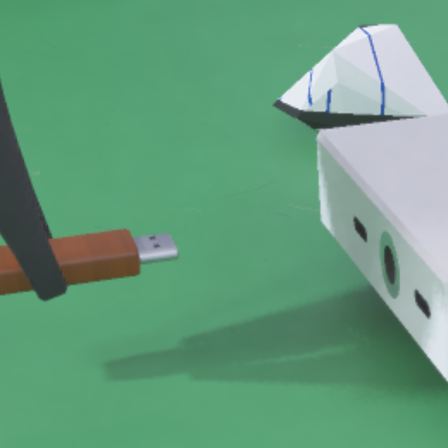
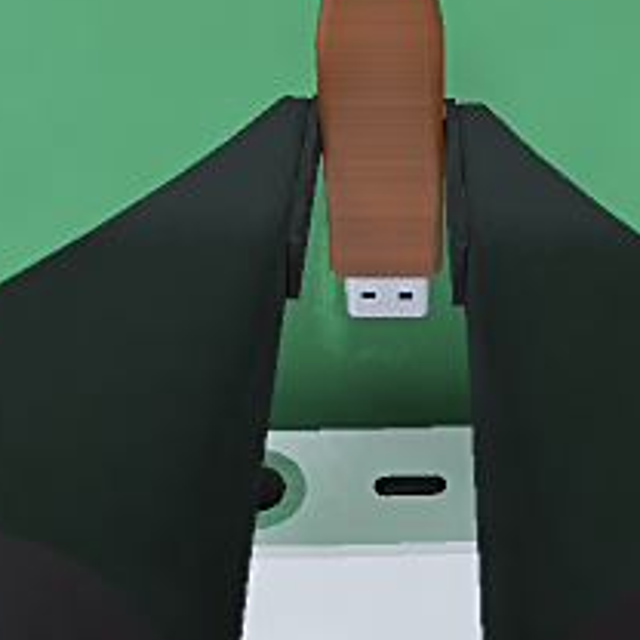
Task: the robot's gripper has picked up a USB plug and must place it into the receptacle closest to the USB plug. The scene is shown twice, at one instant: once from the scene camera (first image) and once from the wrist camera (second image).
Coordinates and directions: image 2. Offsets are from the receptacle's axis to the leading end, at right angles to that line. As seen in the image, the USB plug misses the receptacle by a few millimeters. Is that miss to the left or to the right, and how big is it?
To the left, 2.0 mm
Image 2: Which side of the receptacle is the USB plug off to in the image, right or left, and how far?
Left, 2.0 mm
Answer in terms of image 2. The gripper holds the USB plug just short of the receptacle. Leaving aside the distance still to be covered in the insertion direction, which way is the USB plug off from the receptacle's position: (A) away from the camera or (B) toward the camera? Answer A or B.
B
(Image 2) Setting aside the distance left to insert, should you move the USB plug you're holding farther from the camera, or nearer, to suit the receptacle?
Farther
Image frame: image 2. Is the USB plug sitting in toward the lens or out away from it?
in
